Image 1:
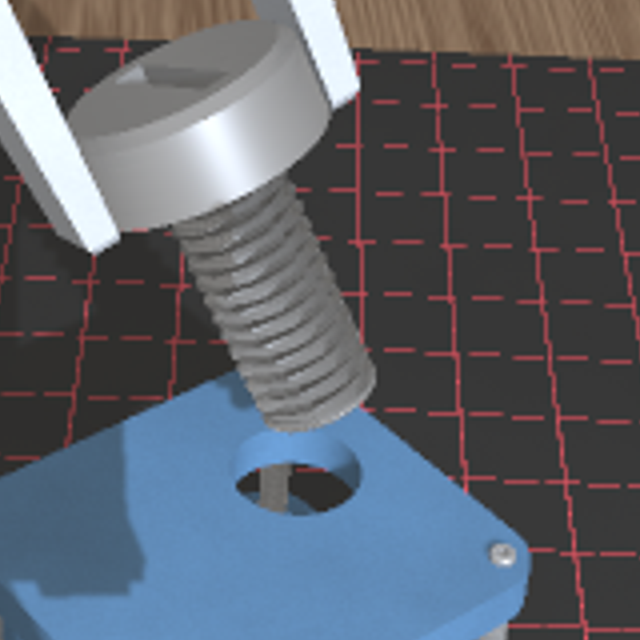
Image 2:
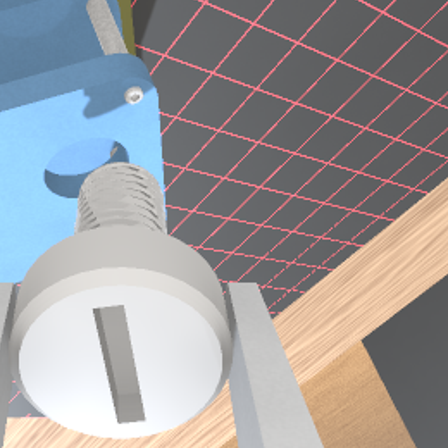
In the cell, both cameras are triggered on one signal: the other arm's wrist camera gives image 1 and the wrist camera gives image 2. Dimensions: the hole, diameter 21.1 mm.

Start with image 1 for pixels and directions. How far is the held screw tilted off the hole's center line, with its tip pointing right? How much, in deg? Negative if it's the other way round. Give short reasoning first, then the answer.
Tip at (320, 399)
50 mm back along its center line: (192, 121)
If it were straight, that would be at (342, 127)
The difference has a component of 152.6 px left
At about 6.94 px/mm, that's 152.6 / 6.94 = 22.0 mm
Its tail end leans asin(22.0 / 50) = 26° that way, so its tip points right
Answer: 26
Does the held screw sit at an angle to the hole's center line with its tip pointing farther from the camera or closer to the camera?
Closer
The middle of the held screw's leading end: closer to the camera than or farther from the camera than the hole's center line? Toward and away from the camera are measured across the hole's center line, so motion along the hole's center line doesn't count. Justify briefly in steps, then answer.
Image 1: tip at (320, 399), hole at (295, 470)
Image 2: tip at (120, 198), hole at (87, 169)
Let g be the gap along the axis, d the offset away from image 1's camera, and s the offset to the right in image 1
s ≈ 3.1 mm
In image 1 it looks 11.5 mm out along the axis: 0.75 g + 0.66 d = 11.5
In image 2 it looks 8.8 mm out along the axis: 0.78 g - 0.43 d + 0.46 s = 8.8
Solving: g = 11.7 mm, d = 4.1 mm
Answer: Farther
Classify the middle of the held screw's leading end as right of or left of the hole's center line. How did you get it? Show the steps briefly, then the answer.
Tip at (320, 399), hole at (295, 470)
Gap along the axis ≈ 11.7 mm
Pushed straight in, it lands at (316, 455)
Its miss has a component of 19.4 px right
Scale that way ≈ 6.26 px/mm
Offset = 19.4 / 6.26 = 3.1 mm
Answer: Right
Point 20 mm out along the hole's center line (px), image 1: (302, 372)
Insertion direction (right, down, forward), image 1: [-0.01, 0.76, 0.65]
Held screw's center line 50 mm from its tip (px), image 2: (120, 338)
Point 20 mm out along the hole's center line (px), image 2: (109, 235)
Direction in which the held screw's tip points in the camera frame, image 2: [0.00, -0.57, 0.82]
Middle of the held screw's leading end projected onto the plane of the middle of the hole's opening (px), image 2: (106, 161)
